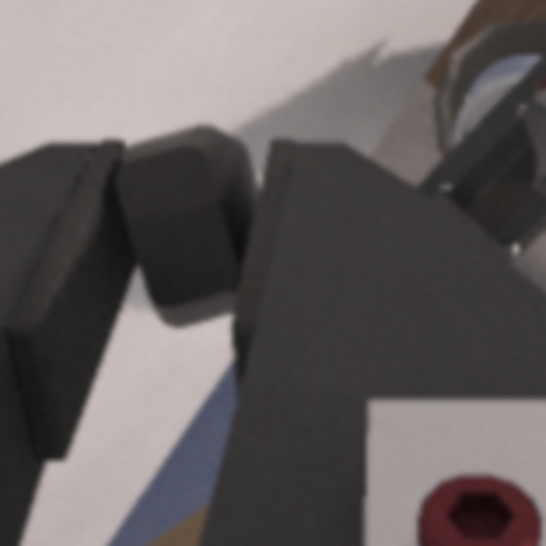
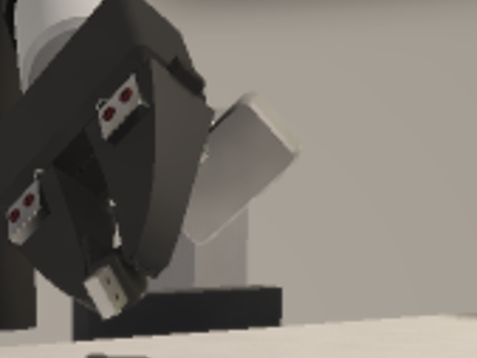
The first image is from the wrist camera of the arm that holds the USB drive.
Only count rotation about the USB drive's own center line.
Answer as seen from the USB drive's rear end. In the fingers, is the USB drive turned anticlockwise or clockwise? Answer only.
Anticlockwise
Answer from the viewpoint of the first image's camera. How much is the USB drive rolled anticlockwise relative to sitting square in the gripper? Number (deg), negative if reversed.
16
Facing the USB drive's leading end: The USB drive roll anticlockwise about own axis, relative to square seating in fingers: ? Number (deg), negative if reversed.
-16
